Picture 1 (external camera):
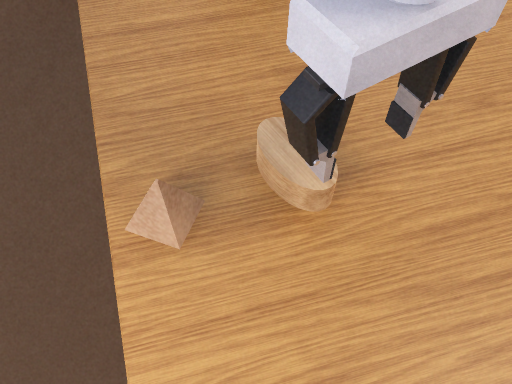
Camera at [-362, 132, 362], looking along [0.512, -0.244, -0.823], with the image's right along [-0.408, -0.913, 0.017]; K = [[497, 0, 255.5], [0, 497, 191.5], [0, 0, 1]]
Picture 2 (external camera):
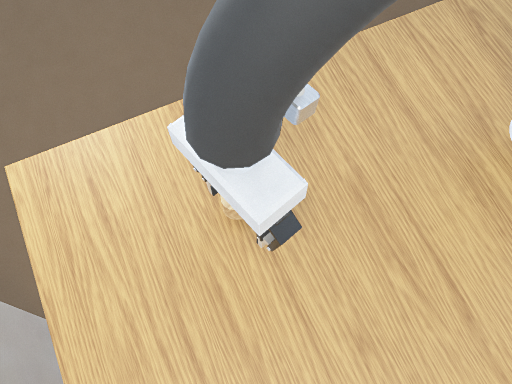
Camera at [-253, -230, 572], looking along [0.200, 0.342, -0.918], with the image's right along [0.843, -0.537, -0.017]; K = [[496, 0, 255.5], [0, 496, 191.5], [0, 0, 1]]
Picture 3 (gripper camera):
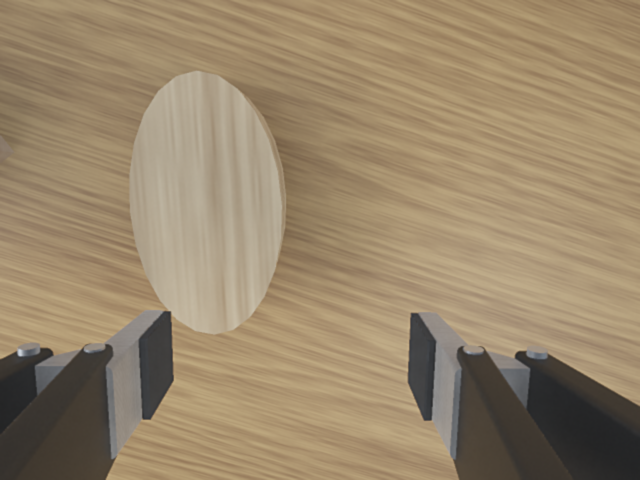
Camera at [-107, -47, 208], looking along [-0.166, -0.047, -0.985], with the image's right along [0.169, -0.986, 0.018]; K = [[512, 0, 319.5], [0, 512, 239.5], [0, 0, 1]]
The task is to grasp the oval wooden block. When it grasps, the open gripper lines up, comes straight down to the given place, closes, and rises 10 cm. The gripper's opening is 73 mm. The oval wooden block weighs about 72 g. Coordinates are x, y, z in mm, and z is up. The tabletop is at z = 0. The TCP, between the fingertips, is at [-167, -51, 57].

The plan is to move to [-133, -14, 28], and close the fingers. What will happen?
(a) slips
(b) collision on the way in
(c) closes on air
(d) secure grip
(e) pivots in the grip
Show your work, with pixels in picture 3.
Open fingertips: [102, 208] and [310, 210]
Their height above the table: 28 mm
Way in: clear.
The fingers overlap it by 5 mm from their tips.
Width at the pads: 51 mm
Once gripped, the pads press on it head-on.
Weight: about 72 g
Center of mass: [214, 203], 1 mm horizontally from the middle of where it's gripped
The pads can hold that.
Answer: d
